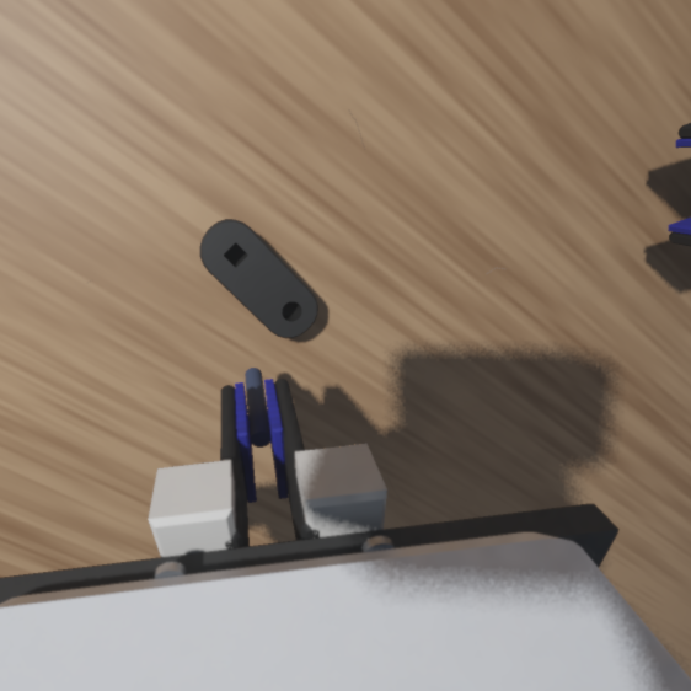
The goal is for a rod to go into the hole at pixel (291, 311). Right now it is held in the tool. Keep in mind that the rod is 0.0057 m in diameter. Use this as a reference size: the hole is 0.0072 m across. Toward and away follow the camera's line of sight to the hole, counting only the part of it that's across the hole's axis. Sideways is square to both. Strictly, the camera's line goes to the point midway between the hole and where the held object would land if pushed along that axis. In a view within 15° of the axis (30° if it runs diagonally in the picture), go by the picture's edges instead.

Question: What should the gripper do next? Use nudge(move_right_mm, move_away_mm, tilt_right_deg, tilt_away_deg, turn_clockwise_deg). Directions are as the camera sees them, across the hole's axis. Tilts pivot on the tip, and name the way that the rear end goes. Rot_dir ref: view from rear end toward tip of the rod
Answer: nudge(21.3, -10.7, 7, -10, 0)
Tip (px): (253, 374)
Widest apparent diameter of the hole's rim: 21 px
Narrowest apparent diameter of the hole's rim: 19 px
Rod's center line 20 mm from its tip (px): (257, 413)
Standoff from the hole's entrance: 10 mm
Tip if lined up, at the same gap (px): (298, 319)
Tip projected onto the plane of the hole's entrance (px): (250, 363)
